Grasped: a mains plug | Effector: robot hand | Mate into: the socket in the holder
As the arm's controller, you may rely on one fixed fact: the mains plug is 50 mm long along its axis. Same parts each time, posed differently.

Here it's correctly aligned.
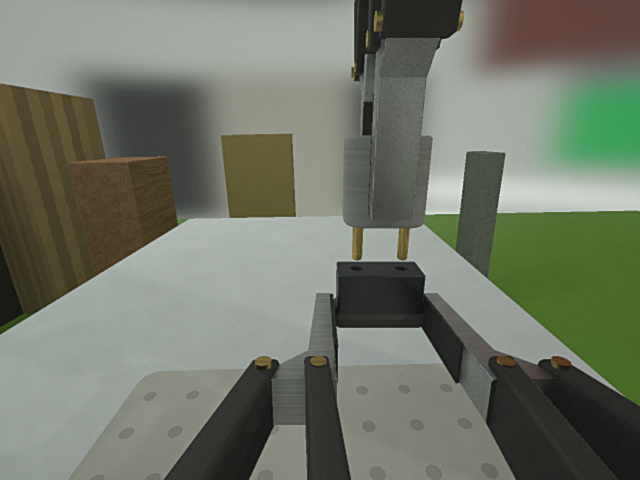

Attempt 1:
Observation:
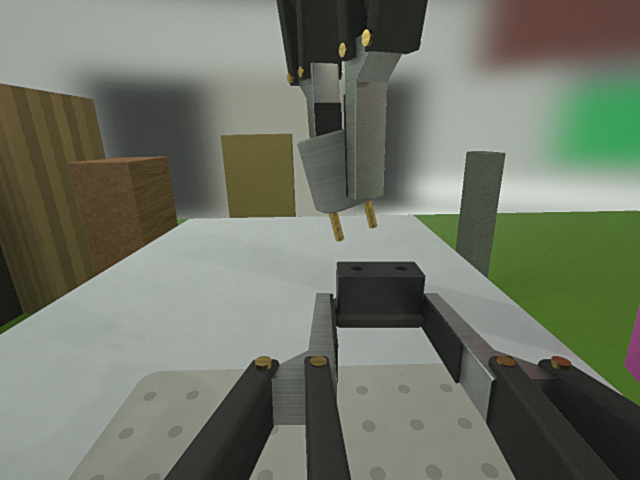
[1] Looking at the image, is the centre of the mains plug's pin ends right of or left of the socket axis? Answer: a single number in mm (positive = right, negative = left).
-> -10.6
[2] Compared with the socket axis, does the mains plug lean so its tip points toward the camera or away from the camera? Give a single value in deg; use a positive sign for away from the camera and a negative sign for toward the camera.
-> 3
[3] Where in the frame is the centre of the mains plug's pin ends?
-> [357, 233]
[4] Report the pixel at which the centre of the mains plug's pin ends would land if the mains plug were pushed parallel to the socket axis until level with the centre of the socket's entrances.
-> [356, 248]

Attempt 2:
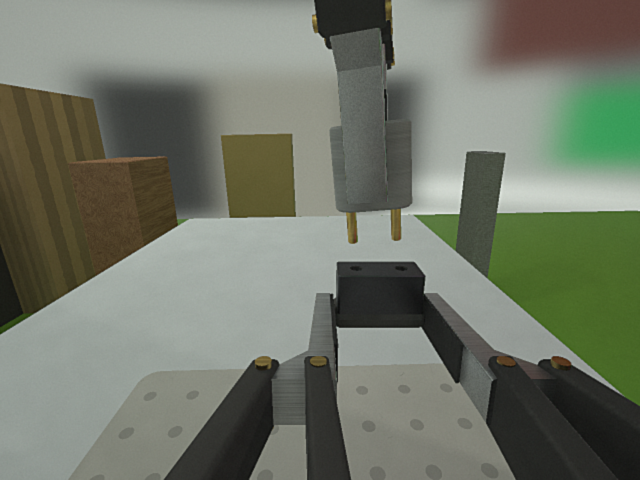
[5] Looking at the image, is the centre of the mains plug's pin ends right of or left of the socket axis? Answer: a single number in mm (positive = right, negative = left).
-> -2.4
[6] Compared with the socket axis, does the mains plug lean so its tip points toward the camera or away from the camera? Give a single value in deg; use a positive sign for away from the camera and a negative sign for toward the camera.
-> 1
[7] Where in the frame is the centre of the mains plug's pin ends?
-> [374, 241]
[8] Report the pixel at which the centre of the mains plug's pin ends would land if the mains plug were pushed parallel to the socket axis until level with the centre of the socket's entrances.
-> [373, 260]

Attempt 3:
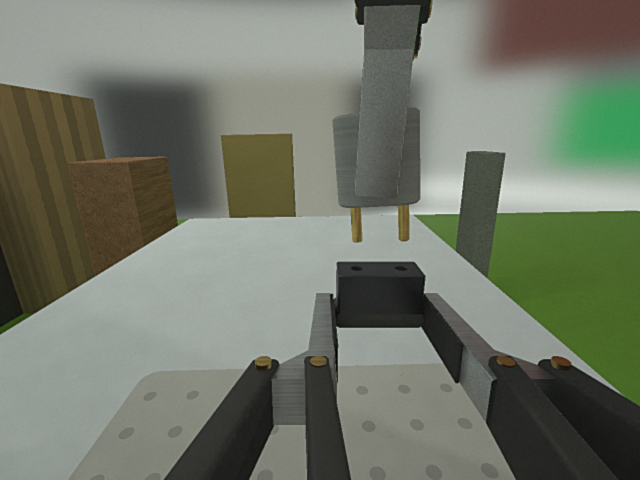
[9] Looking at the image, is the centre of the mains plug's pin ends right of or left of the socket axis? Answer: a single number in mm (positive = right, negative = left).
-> 0.0
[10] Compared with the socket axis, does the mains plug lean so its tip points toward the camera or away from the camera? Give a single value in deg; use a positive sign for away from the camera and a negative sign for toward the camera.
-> -1
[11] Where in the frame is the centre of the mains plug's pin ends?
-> [380, 241]
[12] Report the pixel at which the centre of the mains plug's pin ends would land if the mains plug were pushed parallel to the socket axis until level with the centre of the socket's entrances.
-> [378, 268]

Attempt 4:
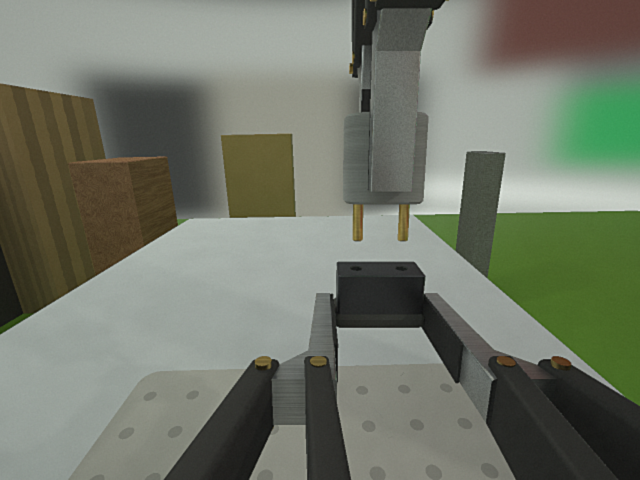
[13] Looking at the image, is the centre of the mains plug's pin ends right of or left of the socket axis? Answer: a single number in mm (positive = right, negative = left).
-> -0.2
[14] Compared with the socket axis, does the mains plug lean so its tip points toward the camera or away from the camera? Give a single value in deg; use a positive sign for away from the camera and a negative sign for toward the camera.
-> -5
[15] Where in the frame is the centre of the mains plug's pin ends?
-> [380, 240]
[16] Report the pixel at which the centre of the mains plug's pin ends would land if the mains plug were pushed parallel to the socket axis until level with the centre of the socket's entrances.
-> [378, 266]

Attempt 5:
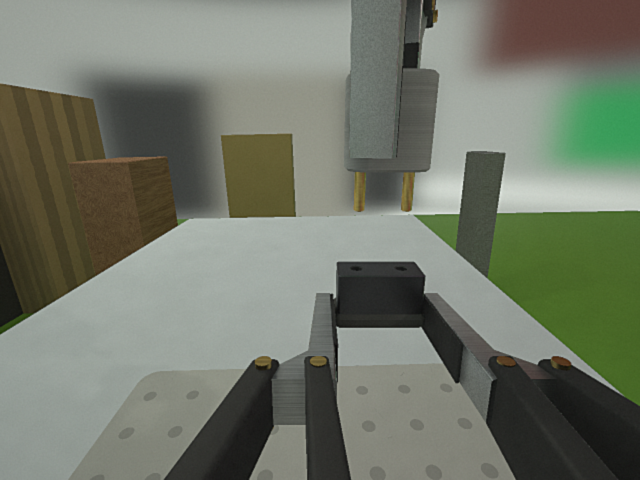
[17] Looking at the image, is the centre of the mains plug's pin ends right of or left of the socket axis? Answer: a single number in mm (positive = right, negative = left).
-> 0.2
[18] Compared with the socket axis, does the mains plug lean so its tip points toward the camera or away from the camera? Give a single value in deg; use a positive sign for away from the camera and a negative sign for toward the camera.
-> 0
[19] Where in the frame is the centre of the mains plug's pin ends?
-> [382, 210]
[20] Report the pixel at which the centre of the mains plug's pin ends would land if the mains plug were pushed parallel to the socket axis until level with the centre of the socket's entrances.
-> [379, 268]

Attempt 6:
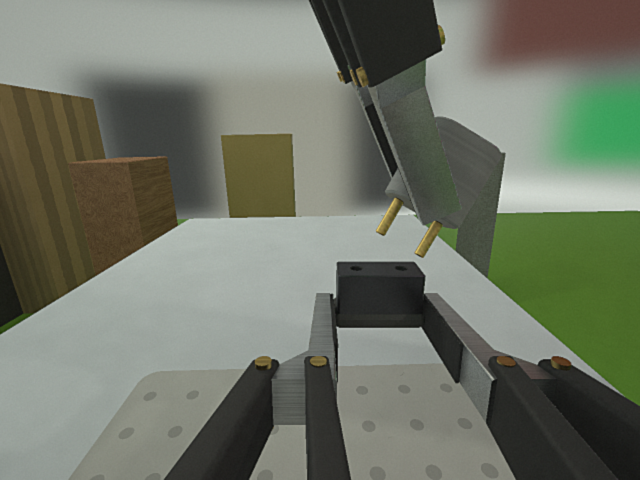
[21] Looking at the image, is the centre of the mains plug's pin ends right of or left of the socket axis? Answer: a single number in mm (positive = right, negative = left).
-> 7.7
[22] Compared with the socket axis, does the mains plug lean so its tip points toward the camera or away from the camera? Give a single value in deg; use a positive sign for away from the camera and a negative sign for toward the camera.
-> -18
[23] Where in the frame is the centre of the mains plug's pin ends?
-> [399, 245]
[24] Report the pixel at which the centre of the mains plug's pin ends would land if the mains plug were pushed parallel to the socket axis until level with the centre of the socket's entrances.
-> [397, 268]

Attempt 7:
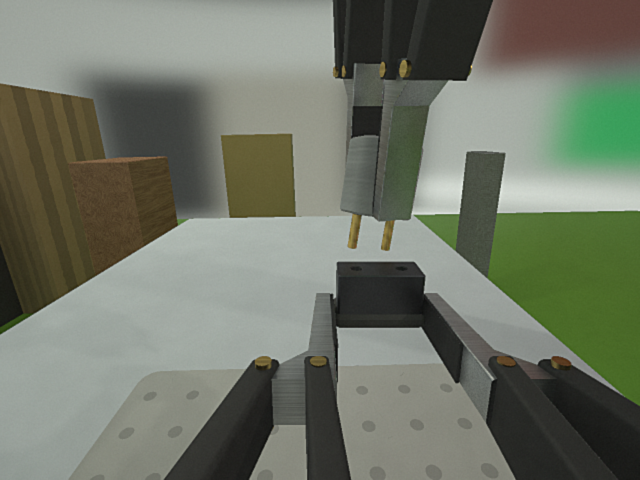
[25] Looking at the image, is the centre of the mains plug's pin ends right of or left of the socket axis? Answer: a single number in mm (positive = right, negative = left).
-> -4.9
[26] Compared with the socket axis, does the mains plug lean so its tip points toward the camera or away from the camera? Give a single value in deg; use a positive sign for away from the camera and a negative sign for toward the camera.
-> -10
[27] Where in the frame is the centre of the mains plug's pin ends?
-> [368, 249]
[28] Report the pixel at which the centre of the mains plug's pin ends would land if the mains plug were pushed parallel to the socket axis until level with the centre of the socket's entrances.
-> [368, 253]
